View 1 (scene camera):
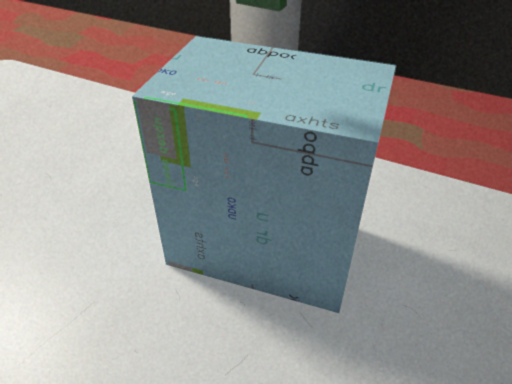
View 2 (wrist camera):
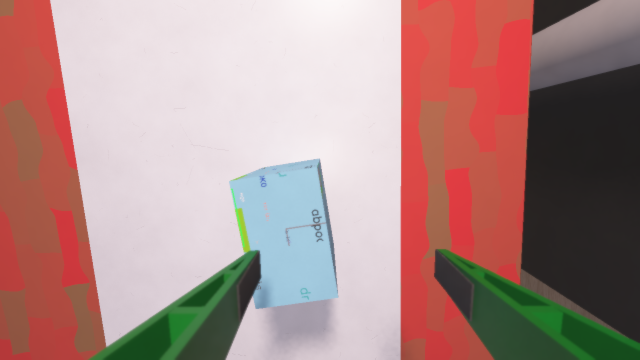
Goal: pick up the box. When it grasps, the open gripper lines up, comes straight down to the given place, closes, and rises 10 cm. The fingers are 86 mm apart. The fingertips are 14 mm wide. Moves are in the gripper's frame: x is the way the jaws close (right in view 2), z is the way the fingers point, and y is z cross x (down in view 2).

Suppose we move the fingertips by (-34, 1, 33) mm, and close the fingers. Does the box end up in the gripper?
Yes

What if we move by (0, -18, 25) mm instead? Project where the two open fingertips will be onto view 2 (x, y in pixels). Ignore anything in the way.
(269, 215) and (418, 213)

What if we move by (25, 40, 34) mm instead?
(314, 299) and (449, 298)

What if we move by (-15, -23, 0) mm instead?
(228, 219) and (405, 217)

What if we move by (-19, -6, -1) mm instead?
(221, 253) and (396, 252)

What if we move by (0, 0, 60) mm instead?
(280, 226) and (400, 225)

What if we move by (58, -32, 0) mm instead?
(378, 200) and (561, 198)

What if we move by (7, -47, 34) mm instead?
(282, 163) and (427, 161)

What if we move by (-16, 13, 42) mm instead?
(251, 254) and (382, 254)
